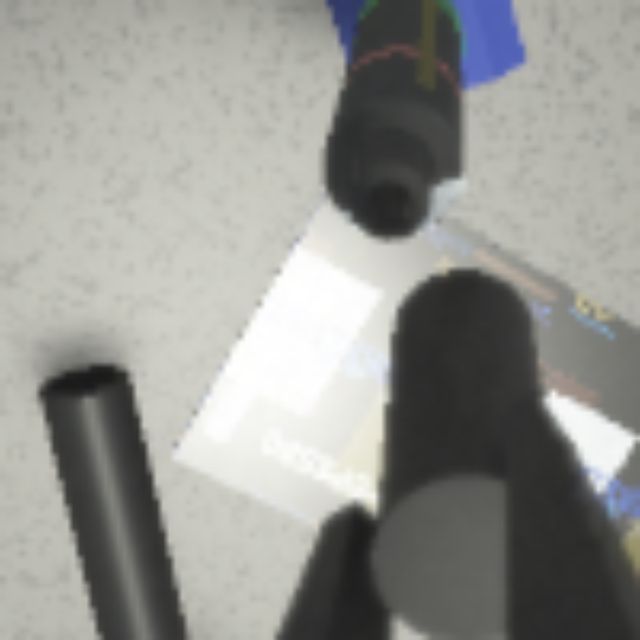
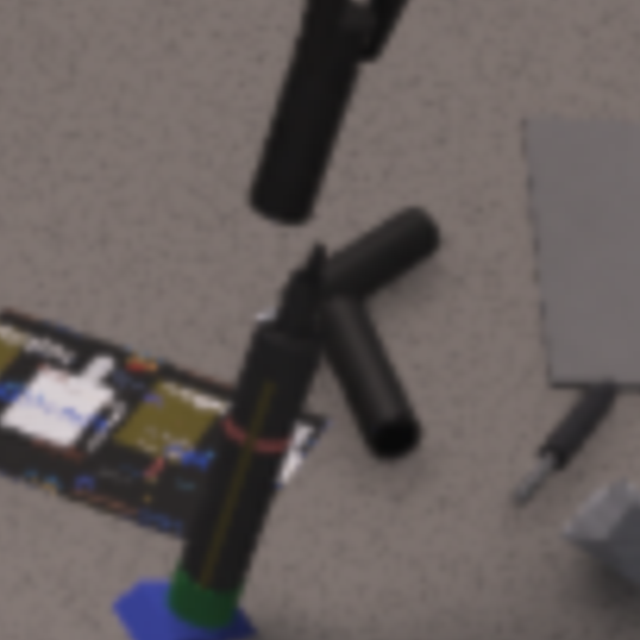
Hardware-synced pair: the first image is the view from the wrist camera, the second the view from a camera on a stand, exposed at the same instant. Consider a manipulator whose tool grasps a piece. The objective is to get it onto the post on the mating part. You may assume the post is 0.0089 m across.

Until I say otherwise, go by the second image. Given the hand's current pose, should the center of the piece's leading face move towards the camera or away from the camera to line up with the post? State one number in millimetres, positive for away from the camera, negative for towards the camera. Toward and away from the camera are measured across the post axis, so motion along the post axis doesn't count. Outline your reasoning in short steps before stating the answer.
The second image: leading end at (279, 207), post at (320, 246)
The first image: leading end at (463, 335), post at (387, 226)
Let g be the gap along the axis, d the offset away from the second image's camera, and s the offset to the right in the second image
s ≈ -10.1 mm
In the second image it looks 4.7 mm out along the axis: 0.87 g + 0.49 d = 4.7
In the first image it looks 9.4 mm out along the axis: 0.3 g + 0.94 d - 0.18 s = 9.4
Solving: g = 1.0 mm, d = 7.7 mm
=> -7.7
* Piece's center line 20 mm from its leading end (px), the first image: (465, 420)
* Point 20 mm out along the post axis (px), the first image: (378, 299)
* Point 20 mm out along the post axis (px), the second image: (348, 160)
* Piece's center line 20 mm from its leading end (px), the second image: (306, 121)
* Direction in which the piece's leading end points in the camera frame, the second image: [-0.28, 0.76, 0.58]
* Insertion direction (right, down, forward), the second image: [-0.28, 0.77, 0.58]
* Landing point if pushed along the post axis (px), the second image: (277, 212)
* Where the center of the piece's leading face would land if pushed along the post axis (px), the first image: (463, 331)
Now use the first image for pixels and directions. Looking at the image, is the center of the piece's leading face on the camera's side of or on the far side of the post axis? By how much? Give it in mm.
10.1 mm to the far side
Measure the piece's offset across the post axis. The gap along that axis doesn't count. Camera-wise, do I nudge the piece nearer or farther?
nearer
